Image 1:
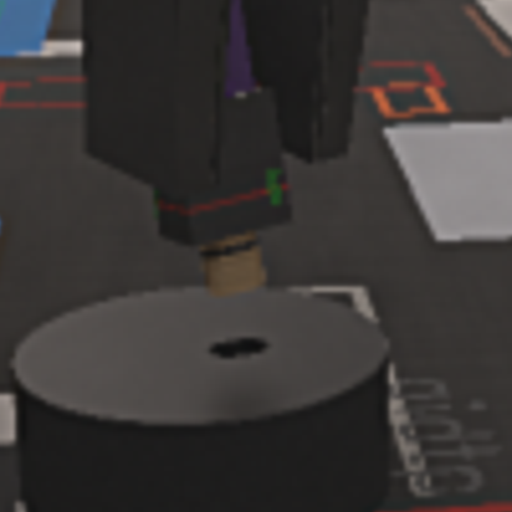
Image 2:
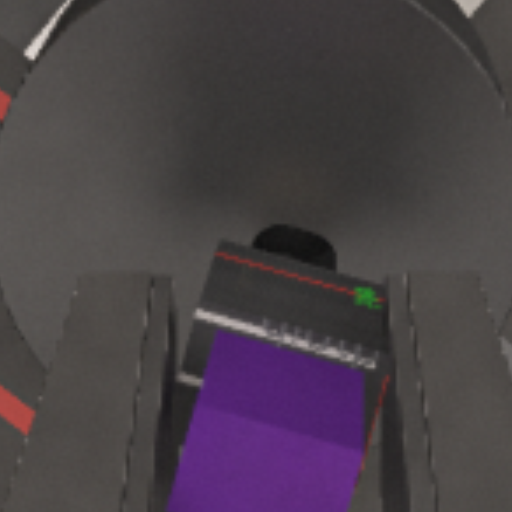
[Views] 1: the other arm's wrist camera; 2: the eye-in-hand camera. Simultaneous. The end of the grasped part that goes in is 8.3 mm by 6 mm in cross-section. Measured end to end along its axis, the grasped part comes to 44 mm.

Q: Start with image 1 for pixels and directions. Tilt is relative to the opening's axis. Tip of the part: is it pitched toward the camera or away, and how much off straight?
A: Toward, 6°

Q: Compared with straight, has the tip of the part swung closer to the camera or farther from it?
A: closer

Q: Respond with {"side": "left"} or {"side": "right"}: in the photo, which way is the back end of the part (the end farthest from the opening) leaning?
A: {"side": "left"}
